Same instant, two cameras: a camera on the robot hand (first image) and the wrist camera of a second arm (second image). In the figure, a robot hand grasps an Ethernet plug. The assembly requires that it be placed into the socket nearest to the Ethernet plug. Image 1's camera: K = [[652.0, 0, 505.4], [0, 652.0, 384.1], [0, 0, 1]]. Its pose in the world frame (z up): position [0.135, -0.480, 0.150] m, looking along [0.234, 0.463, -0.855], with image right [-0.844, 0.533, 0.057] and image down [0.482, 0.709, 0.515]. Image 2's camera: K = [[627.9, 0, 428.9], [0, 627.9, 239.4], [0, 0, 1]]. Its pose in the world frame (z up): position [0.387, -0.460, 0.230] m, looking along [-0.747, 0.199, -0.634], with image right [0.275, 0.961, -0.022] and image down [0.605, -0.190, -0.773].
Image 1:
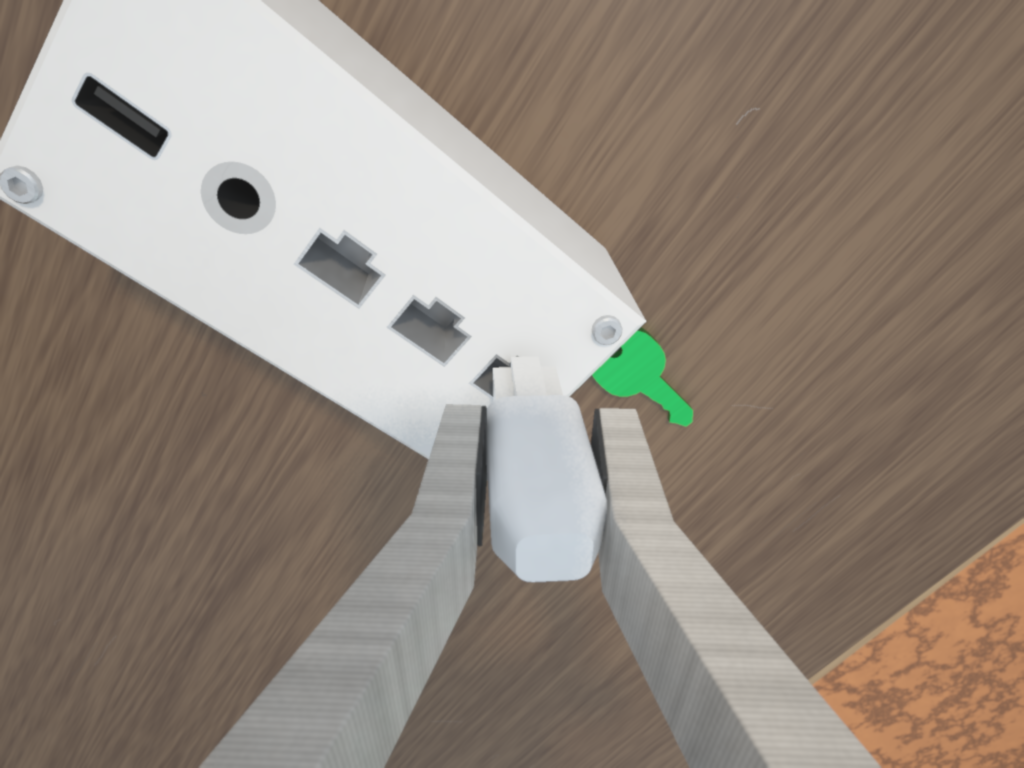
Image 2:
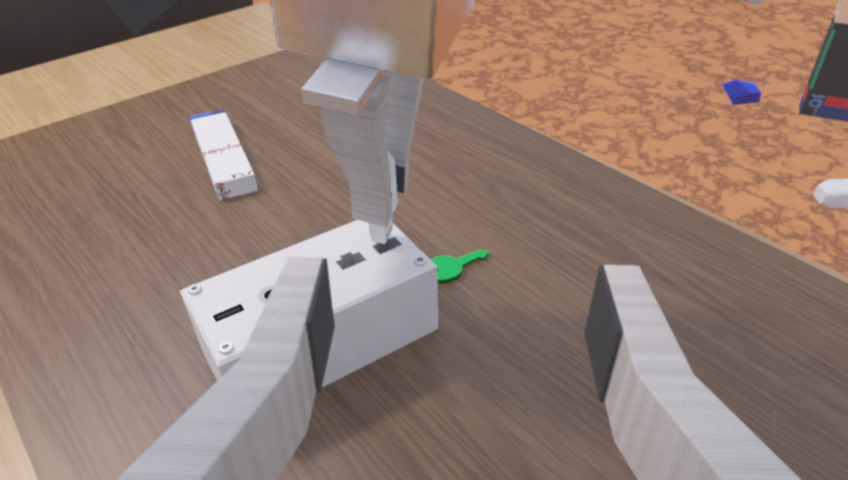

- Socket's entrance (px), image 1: (508,387)
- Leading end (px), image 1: (524,381)
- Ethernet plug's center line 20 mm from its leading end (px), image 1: (534,444)
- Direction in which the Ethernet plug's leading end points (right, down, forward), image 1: [-0.06, -0.51, 0.86]
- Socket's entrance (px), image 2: (387,245)
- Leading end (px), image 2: (382,235)
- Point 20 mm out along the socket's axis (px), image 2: (384,211)
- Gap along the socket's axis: 3.3 mm
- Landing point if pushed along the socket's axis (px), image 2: (383,240)
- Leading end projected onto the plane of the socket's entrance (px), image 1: (522,372)
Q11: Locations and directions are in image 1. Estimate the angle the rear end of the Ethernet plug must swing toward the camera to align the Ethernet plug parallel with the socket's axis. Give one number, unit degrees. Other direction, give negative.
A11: 0
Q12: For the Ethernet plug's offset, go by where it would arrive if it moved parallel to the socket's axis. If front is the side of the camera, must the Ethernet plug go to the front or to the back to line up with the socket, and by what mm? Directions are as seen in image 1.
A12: To the back, 2.8 mm.
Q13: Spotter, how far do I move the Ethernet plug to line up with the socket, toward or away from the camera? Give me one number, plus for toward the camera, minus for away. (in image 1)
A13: -2.8 mm
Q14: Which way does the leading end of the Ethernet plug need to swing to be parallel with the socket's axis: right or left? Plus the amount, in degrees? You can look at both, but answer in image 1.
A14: 0°
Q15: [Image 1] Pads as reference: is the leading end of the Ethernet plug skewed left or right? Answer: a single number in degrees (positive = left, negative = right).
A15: 5
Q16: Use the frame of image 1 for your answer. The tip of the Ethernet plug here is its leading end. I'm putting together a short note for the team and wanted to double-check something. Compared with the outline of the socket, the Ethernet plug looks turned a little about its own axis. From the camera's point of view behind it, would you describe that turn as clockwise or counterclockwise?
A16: Counterclockwise
